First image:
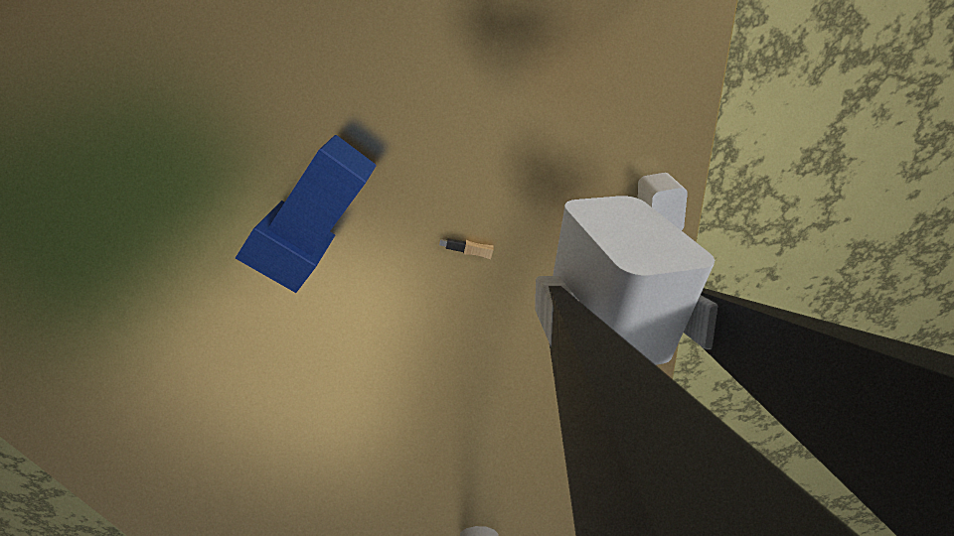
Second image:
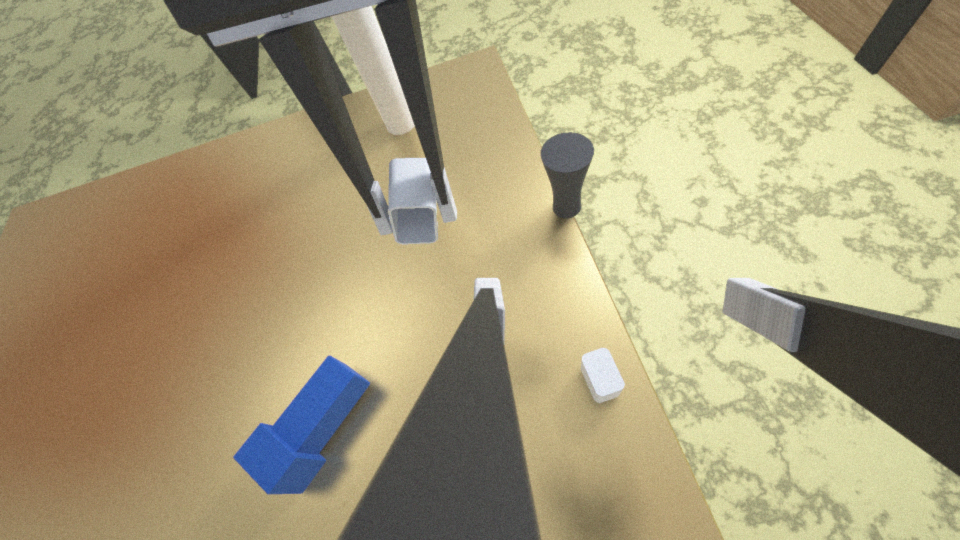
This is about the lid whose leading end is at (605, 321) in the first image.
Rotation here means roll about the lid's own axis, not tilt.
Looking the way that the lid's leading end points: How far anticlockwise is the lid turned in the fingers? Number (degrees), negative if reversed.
14
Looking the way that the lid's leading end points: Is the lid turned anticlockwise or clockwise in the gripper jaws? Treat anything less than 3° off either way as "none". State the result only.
anticlockwise
